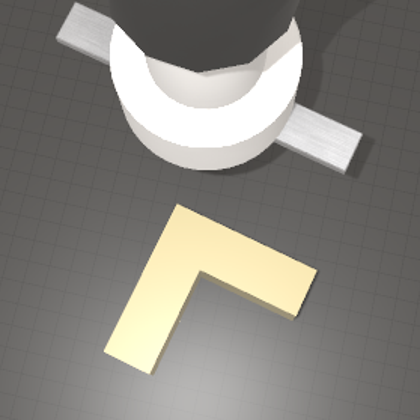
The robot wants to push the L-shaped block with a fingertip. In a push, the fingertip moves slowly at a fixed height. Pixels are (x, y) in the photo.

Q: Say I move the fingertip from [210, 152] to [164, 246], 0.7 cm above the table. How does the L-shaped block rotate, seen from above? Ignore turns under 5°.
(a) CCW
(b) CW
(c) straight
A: a
